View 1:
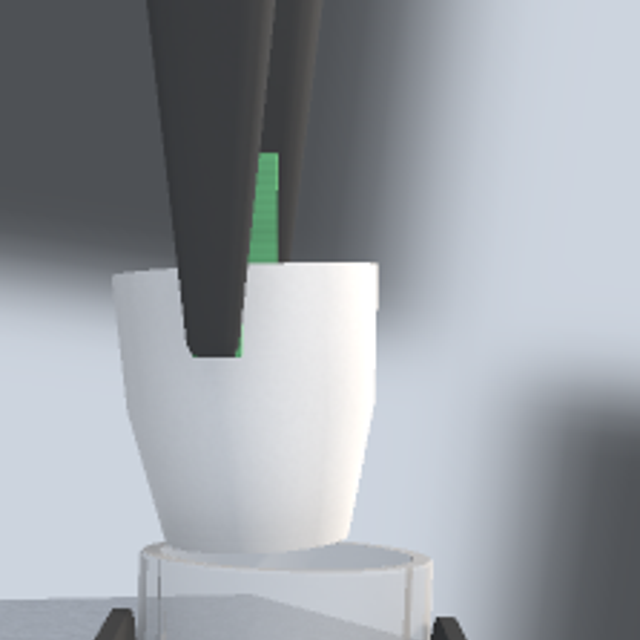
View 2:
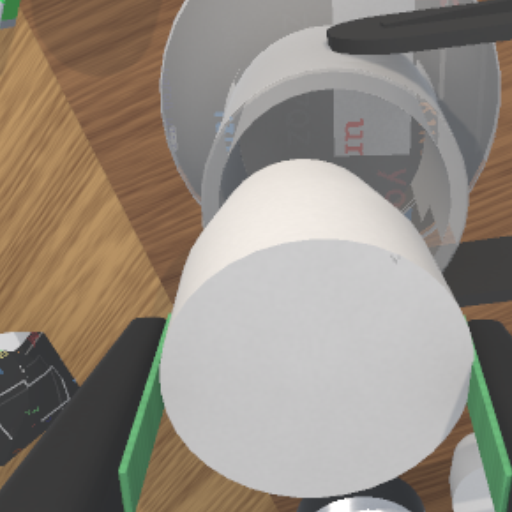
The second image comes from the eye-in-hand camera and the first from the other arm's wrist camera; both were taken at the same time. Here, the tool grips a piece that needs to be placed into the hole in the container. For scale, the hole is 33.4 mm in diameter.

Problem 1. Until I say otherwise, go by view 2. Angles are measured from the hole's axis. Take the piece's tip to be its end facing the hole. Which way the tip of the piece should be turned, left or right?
It should be turned to the right.
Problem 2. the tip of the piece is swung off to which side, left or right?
left
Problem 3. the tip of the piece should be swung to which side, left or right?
right
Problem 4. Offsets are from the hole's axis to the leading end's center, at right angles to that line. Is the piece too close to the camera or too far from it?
Too far
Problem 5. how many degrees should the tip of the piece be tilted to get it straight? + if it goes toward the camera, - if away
-4°
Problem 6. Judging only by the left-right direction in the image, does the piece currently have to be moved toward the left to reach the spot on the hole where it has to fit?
No
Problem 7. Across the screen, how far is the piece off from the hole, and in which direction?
4.6 mm to the left
